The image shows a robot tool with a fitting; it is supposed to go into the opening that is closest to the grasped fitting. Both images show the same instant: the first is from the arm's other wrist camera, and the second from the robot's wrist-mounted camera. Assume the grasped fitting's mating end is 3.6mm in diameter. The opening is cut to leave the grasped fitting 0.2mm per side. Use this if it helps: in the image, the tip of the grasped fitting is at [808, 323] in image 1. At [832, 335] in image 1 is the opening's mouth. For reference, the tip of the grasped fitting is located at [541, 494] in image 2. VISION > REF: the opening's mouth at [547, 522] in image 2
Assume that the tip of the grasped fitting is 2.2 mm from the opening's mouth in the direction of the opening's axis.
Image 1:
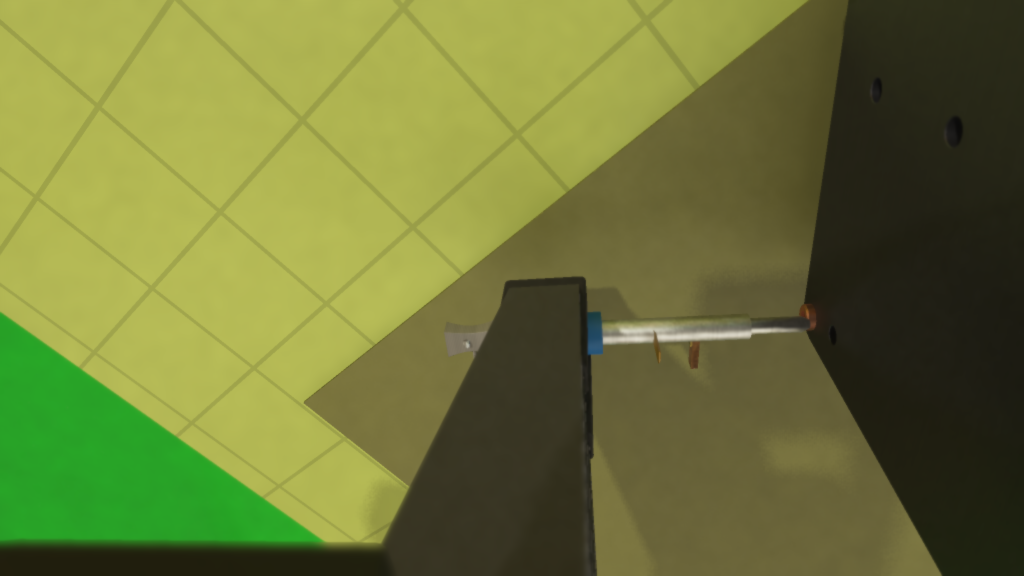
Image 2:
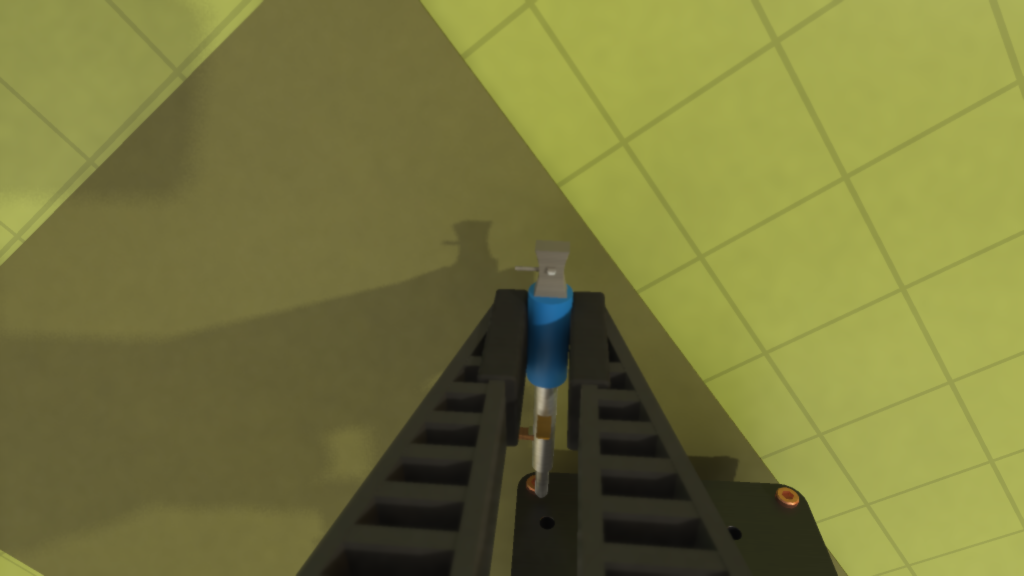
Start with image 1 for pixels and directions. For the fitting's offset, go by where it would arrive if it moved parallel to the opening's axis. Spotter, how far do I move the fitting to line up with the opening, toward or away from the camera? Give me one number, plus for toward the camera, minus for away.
+7.1 mm

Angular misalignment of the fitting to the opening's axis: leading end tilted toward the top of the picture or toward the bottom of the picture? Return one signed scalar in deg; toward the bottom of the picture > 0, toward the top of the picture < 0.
-1

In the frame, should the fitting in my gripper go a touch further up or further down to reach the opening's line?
down

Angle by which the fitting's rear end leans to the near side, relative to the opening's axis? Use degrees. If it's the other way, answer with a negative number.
2

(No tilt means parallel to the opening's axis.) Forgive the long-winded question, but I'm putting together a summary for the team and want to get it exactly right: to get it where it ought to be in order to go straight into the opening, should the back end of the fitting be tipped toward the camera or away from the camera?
Away
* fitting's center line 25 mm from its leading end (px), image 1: [690, 328]
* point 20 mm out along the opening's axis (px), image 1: [730, 338]
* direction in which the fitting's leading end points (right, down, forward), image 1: [0.99, -0.05, -0.11]
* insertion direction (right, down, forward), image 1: [0.99, -0.04, -0.15]
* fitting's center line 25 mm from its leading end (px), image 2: [544, 431]
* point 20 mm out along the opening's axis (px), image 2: [548, 470]
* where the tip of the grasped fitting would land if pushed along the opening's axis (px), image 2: [541, 500]
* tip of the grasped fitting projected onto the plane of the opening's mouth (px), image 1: [819, 323]

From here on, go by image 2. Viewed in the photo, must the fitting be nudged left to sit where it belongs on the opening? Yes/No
No

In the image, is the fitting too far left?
Yes

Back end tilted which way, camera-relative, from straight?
Toward the camera.
